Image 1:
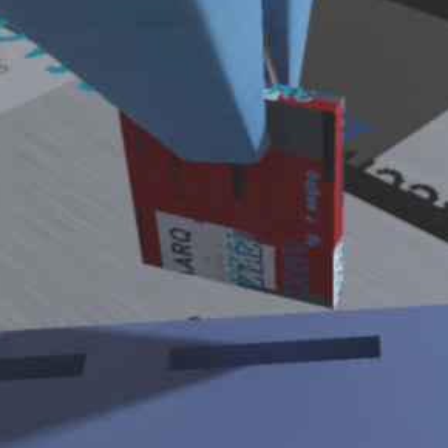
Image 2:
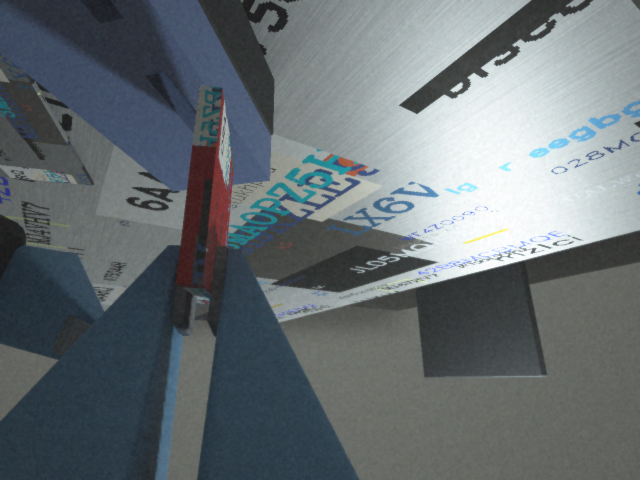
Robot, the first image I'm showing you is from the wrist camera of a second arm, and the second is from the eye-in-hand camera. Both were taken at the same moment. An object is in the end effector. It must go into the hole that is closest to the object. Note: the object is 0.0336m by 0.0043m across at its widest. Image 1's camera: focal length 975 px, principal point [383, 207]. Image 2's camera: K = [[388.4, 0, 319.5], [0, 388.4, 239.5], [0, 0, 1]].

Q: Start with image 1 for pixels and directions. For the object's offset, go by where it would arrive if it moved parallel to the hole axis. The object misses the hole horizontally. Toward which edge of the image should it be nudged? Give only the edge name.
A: right
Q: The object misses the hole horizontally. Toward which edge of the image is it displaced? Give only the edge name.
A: left
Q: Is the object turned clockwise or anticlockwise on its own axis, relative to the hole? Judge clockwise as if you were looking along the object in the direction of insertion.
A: Clockwise
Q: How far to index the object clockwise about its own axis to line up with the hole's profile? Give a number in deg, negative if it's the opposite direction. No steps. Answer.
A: -19
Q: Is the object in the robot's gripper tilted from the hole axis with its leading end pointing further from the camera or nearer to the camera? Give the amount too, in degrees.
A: Further, 4°
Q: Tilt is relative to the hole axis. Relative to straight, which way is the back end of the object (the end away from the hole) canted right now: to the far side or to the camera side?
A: Camera side
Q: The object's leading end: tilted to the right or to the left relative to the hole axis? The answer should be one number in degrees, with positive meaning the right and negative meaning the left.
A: -3
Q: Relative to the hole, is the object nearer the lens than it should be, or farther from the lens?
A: Farther
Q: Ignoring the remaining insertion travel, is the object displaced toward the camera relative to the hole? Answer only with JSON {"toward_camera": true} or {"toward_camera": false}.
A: {"toward_camera": false}
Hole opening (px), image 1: [274, 352]
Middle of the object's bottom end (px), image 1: [241, 278]
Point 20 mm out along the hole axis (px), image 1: [261, 258]
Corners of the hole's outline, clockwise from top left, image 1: [170, 348], [379, 335], [381, 357], [166, 370]
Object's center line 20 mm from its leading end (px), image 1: [234, 184]
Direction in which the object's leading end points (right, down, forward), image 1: [-0.04, 0.77, 0.64]
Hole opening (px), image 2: [194, 122]
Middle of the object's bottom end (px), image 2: [220, 131]
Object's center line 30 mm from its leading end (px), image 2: [207, 257]
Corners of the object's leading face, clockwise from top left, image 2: [199, 84], [222, 87], [234, 163], [218, 162]
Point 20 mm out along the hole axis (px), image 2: [186, 192]
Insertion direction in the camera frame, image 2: [-0.02, -0.94, 0.33]
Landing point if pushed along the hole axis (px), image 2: [222, 103]
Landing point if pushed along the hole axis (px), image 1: [246, 312]
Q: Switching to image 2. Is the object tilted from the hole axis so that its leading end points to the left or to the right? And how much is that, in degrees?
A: Right, 1°
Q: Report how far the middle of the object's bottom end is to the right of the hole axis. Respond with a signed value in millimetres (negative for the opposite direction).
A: 6
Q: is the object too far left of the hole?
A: no
